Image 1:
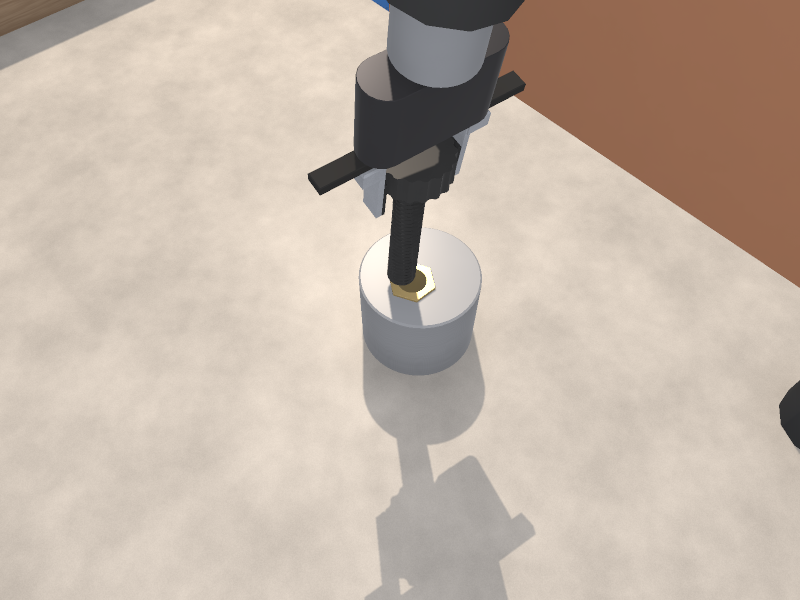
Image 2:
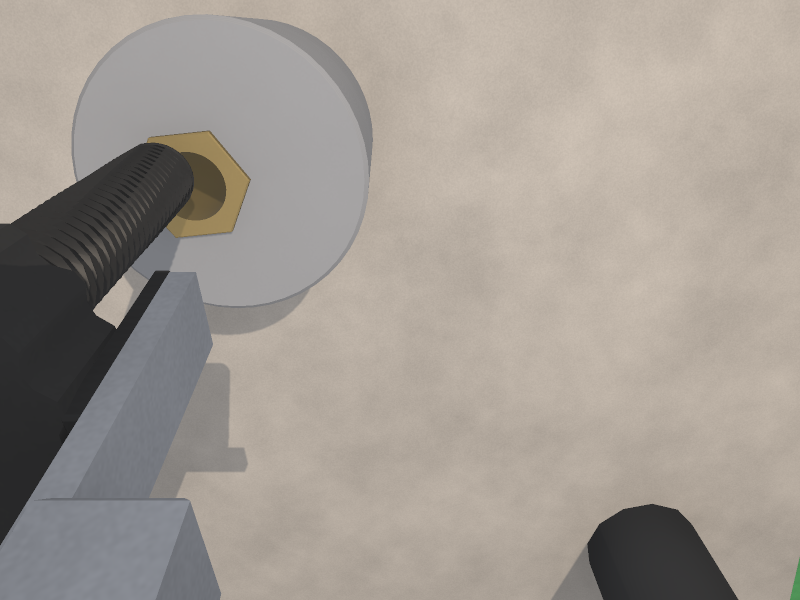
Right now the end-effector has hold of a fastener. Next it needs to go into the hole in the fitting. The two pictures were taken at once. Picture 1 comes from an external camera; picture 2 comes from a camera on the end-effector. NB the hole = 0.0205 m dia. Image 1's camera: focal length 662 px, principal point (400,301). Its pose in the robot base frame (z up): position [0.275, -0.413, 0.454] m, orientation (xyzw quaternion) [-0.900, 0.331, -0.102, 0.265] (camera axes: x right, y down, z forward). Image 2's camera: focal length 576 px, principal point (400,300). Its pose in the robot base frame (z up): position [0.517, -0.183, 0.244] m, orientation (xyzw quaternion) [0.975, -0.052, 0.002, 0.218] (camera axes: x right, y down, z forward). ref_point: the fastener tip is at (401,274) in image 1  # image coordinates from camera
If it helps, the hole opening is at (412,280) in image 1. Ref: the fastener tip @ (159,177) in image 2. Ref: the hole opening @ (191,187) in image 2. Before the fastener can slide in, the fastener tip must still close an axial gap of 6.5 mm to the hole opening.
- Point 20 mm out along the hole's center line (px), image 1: (412,263)
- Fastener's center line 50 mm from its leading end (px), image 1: (406,227)
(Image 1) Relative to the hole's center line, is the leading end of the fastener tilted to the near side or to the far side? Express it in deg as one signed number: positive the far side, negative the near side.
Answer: -1
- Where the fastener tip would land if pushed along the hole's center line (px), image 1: (401,280)
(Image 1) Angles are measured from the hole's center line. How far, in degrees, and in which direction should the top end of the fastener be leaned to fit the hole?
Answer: 3° to the left
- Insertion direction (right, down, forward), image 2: [-0.03, -0.42, 0.90]
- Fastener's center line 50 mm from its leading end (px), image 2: (87,237)
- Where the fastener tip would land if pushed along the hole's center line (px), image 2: (167,171)
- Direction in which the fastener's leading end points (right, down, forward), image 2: [-0.08, -0.44, 0.89]
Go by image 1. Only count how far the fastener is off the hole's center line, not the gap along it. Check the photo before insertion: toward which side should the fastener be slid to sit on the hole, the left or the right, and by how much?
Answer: The right, 7.7 mm
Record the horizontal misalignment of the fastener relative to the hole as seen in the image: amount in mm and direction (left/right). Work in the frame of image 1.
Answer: 7.7 mm left
